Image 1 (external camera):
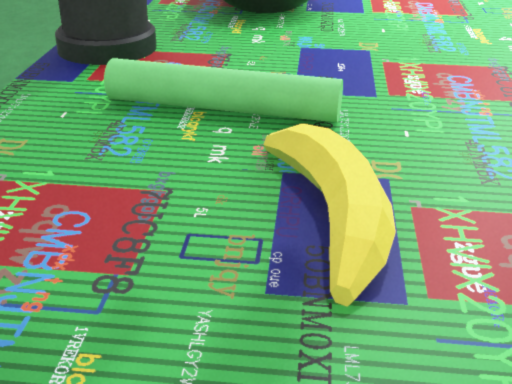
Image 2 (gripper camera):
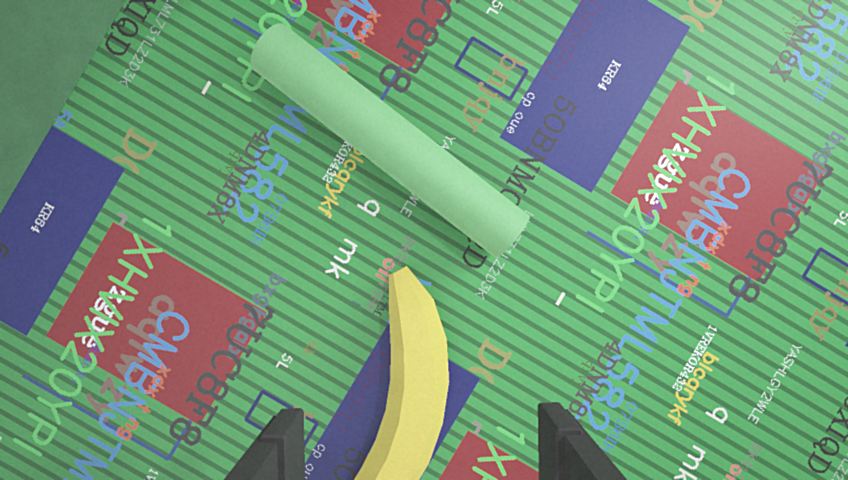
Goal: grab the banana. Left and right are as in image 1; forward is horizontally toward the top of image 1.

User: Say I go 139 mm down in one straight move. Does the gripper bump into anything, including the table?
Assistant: No
